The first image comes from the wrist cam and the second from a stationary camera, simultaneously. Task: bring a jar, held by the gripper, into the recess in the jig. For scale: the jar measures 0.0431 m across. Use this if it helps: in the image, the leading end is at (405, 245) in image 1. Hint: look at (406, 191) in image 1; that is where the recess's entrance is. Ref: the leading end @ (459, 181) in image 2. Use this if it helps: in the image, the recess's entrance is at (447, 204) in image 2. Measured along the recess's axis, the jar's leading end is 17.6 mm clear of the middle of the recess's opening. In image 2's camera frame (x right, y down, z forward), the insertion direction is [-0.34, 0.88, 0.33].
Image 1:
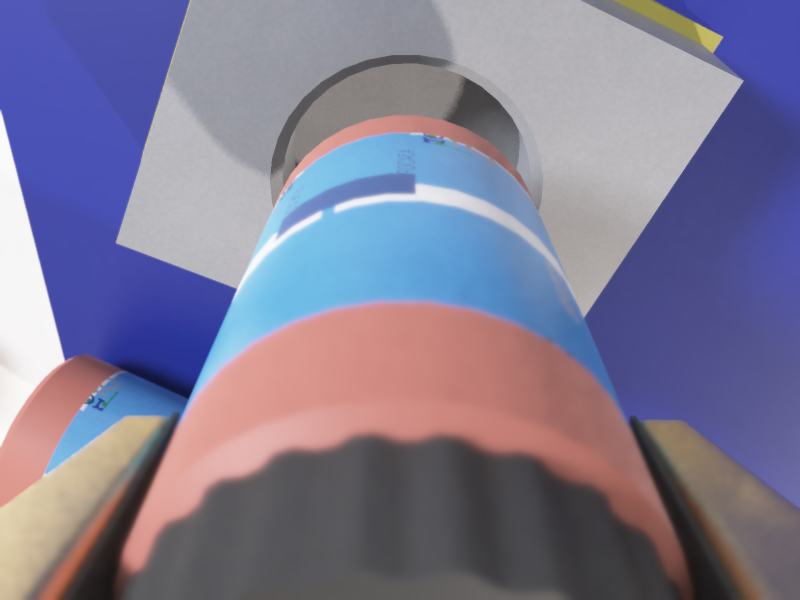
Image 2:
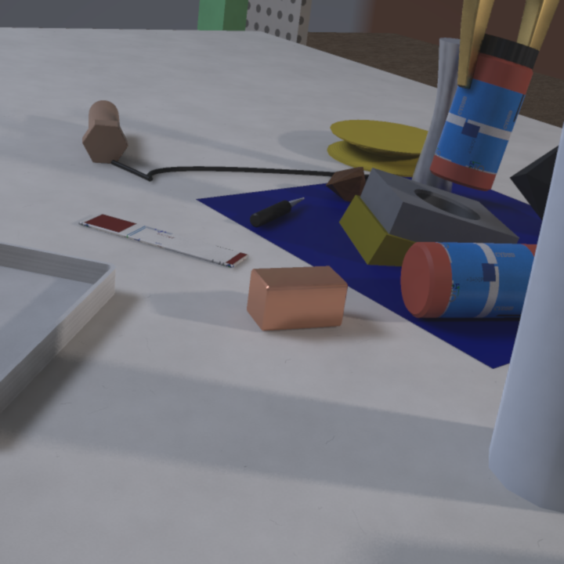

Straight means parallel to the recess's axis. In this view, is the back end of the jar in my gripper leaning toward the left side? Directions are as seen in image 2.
Yes
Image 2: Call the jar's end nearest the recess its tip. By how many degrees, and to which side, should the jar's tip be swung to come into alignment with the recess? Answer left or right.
5 degrees, left
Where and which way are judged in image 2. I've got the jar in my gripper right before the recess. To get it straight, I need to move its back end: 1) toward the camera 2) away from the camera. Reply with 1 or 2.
1
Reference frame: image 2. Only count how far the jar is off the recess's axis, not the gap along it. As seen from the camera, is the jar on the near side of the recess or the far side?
near
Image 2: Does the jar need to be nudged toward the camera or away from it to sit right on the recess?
Away from it
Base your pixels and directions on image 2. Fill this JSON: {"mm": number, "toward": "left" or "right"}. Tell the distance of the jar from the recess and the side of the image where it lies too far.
{"mm": 1.2, "toward": "right"}
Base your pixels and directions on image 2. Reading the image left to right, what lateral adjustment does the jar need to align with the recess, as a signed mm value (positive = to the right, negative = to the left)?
-1.2 mm
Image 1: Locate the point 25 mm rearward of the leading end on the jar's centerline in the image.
(404, 313)
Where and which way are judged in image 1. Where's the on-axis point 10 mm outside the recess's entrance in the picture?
(406, 215)
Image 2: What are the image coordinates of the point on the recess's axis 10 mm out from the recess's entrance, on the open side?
(453, 190)
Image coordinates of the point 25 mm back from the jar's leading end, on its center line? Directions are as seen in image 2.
(471, 145)
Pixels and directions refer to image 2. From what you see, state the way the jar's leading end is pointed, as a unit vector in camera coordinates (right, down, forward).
[-0.29, 0.92, 0.26]
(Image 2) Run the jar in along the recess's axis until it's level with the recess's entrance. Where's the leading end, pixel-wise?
(448, 205)
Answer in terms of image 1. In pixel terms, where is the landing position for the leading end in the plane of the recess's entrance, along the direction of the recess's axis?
(405, 199)
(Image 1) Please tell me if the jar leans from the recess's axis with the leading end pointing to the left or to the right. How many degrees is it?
0°
